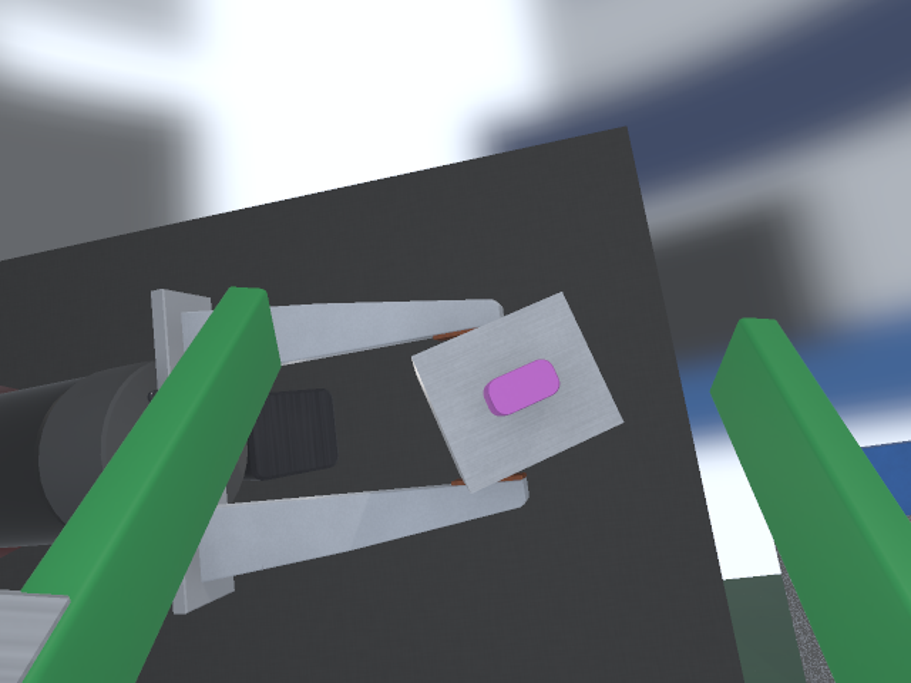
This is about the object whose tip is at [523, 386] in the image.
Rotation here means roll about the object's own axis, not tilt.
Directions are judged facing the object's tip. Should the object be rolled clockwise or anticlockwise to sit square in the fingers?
clockwise
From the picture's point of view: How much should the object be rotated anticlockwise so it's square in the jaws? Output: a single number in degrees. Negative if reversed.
-16
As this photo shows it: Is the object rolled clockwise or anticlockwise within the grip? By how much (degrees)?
anticlockwise, 16°
